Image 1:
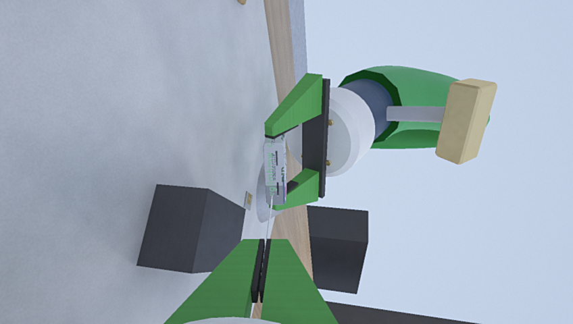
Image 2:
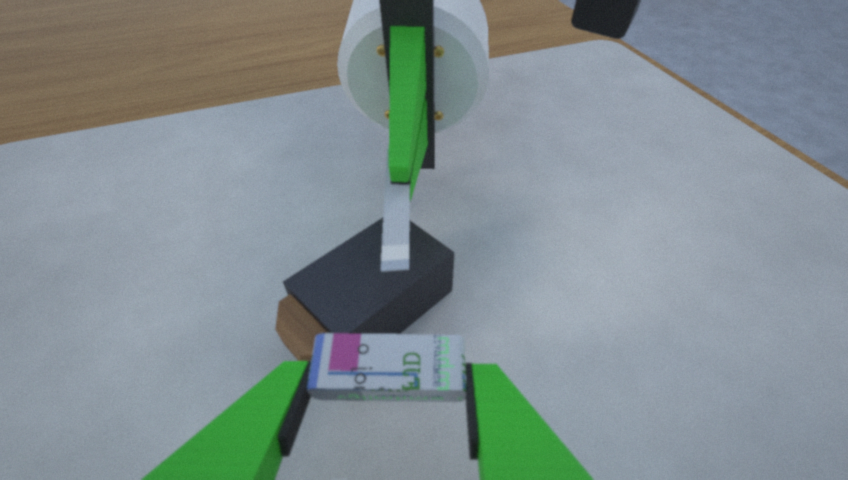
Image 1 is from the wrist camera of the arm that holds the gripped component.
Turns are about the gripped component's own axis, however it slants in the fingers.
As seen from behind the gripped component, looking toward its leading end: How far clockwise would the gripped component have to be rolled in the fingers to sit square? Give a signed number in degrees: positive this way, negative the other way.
-6
